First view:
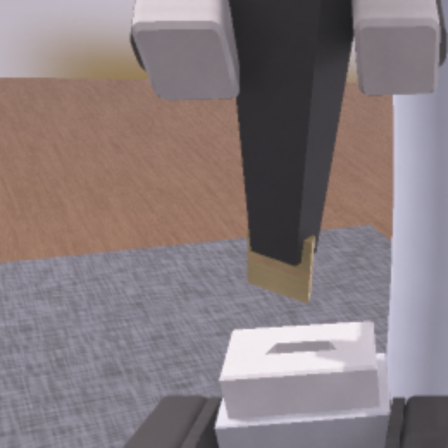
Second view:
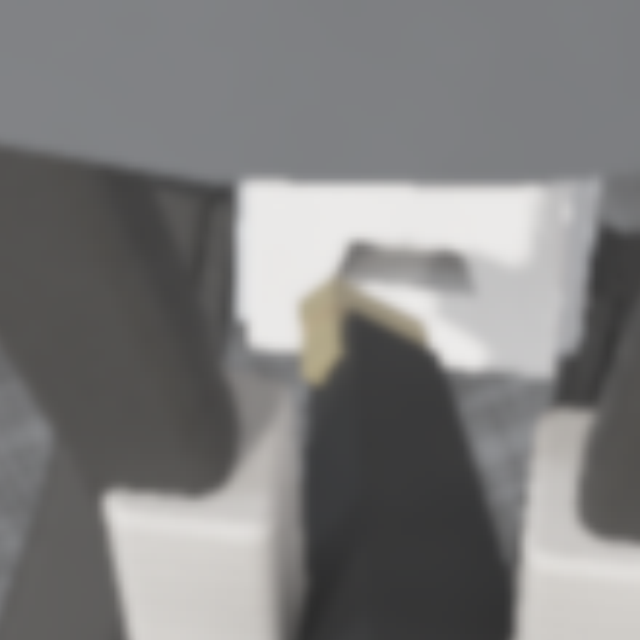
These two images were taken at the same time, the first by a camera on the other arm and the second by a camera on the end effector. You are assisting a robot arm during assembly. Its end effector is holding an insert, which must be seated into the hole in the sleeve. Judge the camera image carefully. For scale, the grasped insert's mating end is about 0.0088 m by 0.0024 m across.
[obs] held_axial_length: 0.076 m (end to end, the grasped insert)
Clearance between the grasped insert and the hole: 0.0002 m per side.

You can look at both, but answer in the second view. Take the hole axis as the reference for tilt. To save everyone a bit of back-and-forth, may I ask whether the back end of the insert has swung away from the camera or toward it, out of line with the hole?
Away
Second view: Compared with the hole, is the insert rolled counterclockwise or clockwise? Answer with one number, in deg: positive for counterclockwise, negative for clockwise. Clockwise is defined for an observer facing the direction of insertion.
-27.6
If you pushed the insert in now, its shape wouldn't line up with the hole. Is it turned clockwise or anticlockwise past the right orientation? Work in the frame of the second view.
It's turned clockwise past it.
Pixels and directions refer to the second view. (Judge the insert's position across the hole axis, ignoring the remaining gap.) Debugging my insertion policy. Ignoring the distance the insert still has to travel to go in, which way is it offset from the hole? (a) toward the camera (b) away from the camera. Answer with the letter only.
a
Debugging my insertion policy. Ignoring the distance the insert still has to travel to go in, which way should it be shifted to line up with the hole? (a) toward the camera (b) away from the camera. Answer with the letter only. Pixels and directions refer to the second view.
b
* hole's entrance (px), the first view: (301,346)
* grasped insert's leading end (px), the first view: (282,289)
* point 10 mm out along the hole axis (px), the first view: (291,277)
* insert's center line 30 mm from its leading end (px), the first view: (292,33)
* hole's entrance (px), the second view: (405,266)
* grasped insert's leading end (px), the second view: (369,312)
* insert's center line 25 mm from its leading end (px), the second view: (398,565)
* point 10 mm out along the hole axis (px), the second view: (388,345)
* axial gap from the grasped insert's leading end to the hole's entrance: 8 mm
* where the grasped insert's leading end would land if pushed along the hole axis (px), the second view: (383,250)
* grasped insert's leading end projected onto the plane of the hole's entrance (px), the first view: (290,344)
